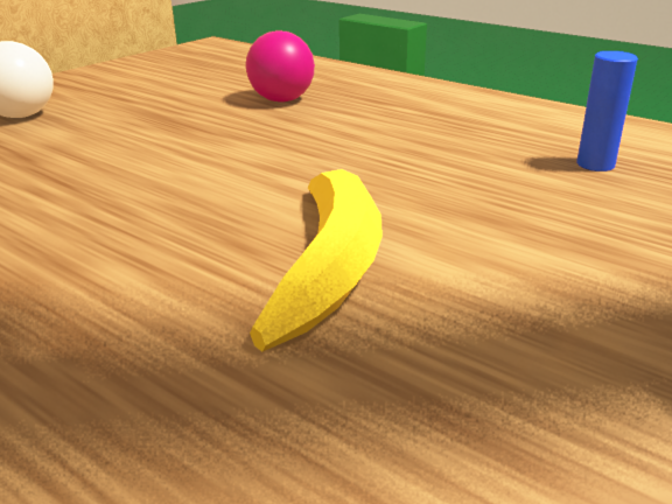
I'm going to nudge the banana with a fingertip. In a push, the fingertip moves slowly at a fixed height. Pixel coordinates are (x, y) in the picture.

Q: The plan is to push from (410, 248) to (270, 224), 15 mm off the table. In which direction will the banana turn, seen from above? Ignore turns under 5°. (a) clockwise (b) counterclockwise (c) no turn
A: a
